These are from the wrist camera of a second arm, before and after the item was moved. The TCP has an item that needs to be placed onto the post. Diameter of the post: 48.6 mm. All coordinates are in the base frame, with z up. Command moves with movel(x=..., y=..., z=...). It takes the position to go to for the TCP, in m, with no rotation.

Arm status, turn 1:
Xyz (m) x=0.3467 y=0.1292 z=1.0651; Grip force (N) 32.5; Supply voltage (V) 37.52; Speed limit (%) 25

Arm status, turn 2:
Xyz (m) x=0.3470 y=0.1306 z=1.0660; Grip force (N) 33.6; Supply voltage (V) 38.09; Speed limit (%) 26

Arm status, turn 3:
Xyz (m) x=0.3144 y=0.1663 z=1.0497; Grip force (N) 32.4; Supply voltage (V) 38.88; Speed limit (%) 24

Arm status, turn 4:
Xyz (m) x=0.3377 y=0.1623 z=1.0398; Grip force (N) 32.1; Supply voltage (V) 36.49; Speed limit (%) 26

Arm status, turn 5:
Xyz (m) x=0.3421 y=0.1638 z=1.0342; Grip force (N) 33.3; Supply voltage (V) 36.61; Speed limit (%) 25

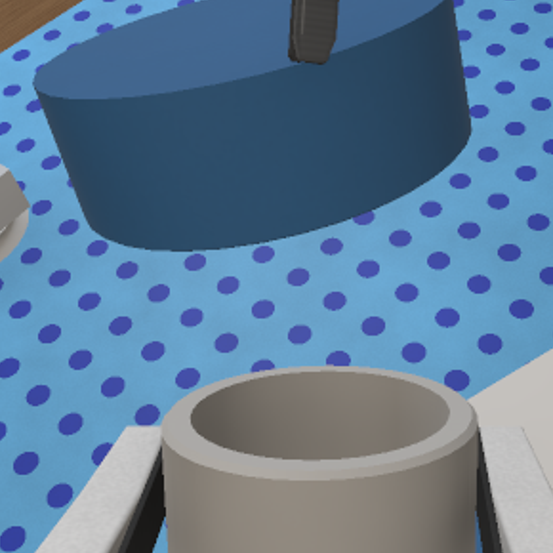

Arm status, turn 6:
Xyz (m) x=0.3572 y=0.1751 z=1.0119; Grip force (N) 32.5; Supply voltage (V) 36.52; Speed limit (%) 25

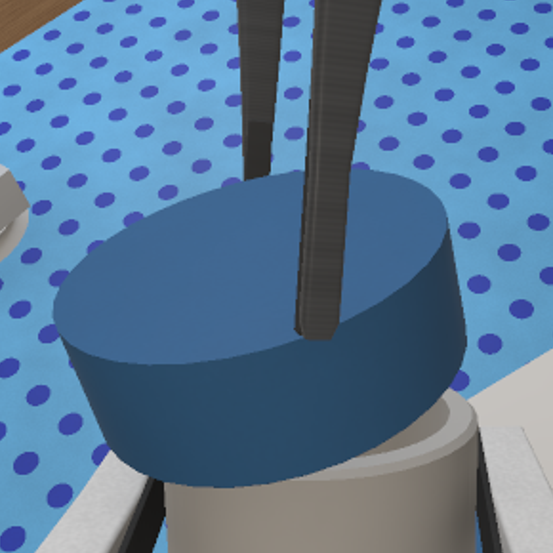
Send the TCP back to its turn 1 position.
movel(x=0.3467, y=0.1292, z=1.0651)
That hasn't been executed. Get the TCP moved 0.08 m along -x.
movel(x=0.2772, y=0.1751, z=1.0119)
